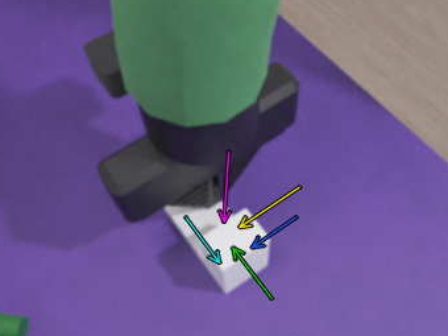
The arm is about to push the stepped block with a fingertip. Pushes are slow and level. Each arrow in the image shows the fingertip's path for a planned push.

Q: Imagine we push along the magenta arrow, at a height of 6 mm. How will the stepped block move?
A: It slides, and turns counterclockwise by about 25° (seen from above).
